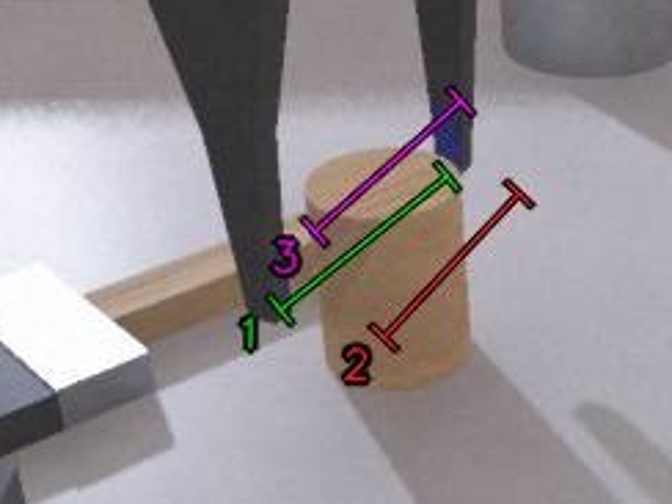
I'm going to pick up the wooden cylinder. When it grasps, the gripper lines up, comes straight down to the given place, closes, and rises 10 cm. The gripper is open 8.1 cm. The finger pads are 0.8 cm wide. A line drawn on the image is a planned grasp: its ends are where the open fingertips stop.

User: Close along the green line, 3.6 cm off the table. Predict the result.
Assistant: It's held firmly, and lifts cleanly.
